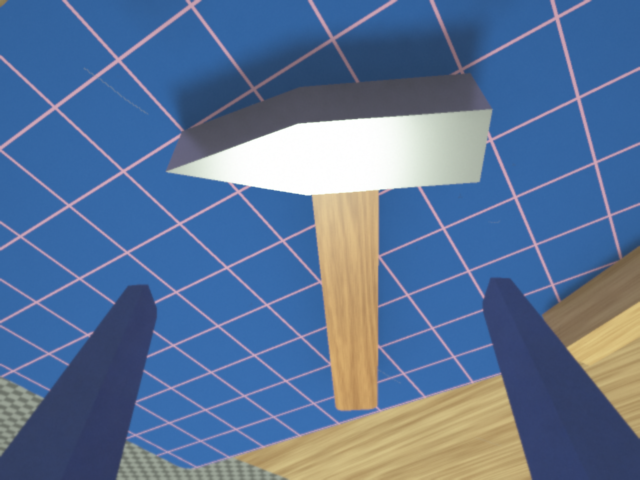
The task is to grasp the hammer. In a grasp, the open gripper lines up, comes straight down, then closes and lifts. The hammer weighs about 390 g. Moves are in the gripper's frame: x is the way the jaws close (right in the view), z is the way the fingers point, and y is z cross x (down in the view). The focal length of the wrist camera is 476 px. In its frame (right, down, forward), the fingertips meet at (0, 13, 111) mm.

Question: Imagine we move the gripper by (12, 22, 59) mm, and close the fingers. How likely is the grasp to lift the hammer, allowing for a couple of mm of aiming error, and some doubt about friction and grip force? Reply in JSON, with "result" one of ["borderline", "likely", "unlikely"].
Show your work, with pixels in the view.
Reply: Open fingertips: (241, 213) and (460, 209)
Their height above the table: 13 mm
Way in: clear.
The fingers overlap it by 5 mm from their tips.
Width at the pads: 22 mm
Once gripped, the pads press on it about 5° from head-on.
Weight: about 390 g
Center of mass: (352, 157), 22 mm horizontally from the middle of where it's gripped
The pads can hold that.
Answer: {"result": "likely"}
